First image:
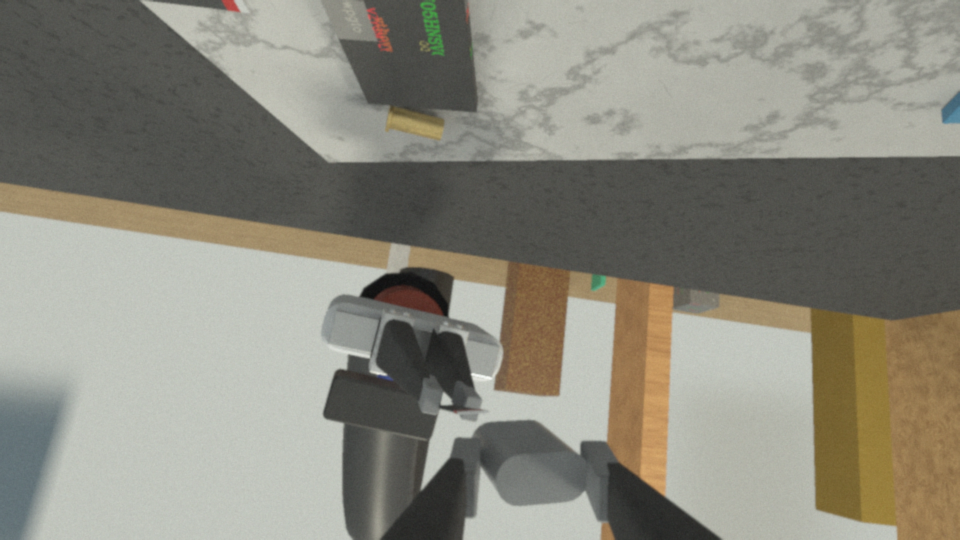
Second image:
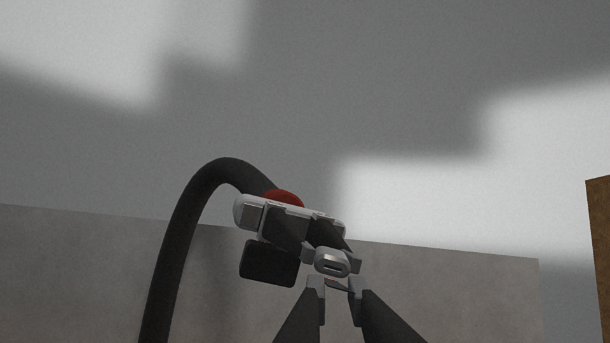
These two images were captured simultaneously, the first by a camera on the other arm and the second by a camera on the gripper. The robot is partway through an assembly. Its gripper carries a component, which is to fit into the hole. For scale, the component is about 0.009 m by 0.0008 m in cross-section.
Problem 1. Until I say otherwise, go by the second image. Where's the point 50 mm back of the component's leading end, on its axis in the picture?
[338, 287]

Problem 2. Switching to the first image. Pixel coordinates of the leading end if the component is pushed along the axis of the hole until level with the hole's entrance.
[493, 435]

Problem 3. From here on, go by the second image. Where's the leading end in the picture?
[326, 278]

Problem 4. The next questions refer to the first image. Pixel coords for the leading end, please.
[474, 412]

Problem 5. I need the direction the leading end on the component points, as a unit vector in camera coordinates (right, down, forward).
[0.23, -0.20, -0.95]

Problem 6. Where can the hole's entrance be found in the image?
[509, 436]

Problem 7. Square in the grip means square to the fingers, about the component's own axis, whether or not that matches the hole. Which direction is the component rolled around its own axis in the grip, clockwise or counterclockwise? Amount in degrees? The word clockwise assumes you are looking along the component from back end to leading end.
Clockwise, 14°

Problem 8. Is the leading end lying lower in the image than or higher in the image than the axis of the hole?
Higher

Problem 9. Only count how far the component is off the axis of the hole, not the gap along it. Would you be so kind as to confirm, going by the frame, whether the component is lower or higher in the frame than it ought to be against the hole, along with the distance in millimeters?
Higher, 0.7 mm

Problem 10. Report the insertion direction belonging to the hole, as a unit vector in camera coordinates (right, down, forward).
[0.23, 0.00, -0.97]

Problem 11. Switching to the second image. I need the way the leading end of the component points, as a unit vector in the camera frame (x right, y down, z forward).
[-0.02, 0.24, 0.97]

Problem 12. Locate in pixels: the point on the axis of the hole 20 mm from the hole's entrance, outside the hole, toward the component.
[335, 277]

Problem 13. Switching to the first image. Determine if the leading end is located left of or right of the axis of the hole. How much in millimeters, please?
Left, 4.3 mm

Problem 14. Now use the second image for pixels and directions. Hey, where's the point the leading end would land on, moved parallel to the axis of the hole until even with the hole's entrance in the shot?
[325, 267]

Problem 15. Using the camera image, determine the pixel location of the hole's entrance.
[333, 268]

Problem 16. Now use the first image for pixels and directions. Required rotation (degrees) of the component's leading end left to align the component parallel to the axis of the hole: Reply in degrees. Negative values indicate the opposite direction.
1

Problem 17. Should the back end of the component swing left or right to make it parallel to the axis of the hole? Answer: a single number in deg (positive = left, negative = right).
-1

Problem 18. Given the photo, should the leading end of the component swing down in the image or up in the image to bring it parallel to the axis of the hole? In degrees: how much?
Down, 12°

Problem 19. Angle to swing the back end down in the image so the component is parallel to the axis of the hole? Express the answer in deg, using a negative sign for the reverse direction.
-12

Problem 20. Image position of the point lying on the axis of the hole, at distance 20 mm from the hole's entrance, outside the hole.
[490, 416]

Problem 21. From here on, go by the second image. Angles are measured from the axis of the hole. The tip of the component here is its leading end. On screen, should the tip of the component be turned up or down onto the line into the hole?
up

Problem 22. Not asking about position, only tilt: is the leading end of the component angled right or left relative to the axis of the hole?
Left

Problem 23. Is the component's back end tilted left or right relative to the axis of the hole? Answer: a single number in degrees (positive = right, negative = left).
2
